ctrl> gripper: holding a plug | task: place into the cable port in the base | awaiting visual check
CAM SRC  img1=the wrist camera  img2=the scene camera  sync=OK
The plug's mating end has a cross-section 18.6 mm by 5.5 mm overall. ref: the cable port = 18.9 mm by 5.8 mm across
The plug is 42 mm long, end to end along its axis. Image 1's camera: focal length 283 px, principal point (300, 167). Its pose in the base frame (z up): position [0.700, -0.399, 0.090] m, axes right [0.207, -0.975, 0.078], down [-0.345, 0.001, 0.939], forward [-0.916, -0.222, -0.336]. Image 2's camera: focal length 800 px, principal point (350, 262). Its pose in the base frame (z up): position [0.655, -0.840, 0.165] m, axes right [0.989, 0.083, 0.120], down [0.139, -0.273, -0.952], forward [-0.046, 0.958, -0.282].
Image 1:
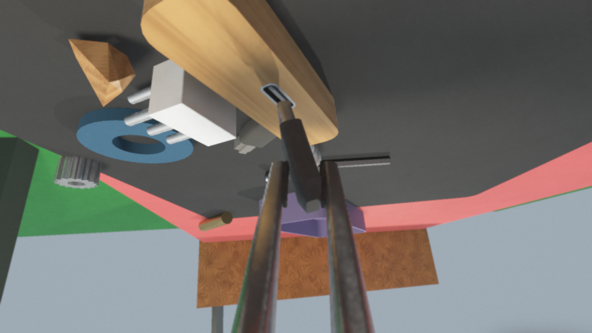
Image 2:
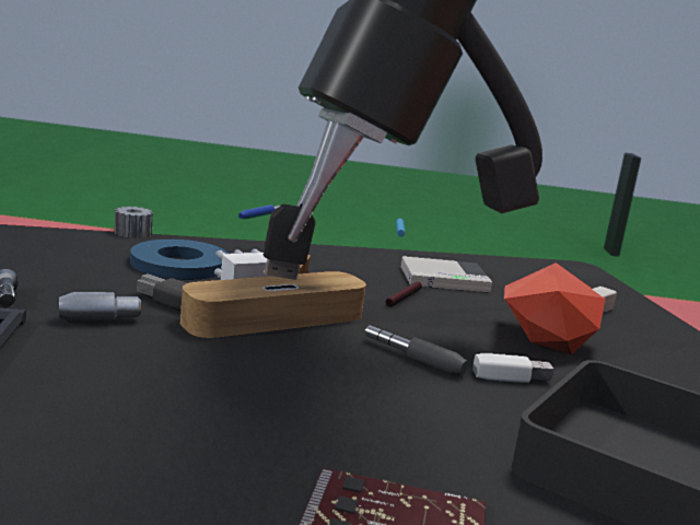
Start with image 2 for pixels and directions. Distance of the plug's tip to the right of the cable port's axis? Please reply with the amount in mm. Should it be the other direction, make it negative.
-1
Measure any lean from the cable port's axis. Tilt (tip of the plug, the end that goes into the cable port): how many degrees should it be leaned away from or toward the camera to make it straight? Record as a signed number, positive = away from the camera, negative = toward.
-11°
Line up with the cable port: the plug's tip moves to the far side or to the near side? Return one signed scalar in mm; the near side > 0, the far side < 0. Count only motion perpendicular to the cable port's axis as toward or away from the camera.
-2
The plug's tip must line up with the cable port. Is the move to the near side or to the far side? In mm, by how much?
2 mm to the far side
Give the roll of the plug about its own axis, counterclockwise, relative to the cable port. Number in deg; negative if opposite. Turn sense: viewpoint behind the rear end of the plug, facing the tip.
-26
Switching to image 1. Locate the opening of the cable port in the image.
(279, 97)
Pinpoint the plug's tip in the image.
(284, 114)
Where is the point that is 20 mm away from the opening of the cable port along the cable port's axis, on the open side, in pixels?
(281, 139)
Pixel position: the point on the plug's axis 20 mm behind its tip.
(297, 154)
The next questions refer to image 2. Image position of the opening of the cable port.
(280, 287)
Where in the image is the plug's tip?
(280, 275)
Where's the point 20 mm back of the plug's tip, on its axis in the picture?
(287, 243)
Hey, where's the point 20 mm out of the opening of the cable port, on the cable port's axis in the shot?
(284, 253)
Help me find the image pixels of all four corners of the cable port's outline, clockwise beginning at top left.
(263, 287), (292, 284), (297, 288), (268, 290)
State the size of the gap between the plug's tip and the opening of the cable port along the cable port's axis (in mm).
8
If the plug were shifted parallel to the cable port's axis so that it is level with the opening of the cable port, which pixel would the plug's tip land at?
(279, 288)
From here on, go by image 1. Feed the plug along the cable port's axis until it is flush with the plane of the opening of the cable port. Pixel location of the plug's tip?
(283, 98)
